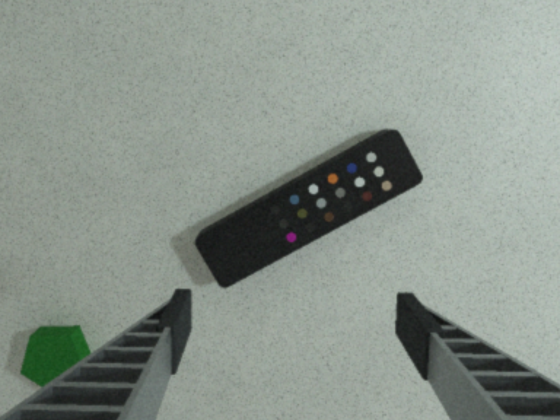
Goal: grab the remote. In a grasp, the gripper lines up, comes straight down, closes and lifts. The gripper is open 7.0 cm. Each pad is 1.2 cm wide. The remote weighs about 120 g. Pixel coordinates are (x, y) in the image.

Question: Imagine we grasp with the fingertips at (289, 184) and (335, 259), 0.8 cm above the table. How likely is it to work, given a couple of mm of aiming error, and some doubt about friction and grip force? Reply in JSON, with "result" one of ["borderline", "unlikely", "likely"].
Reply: {"result": "borderline"}
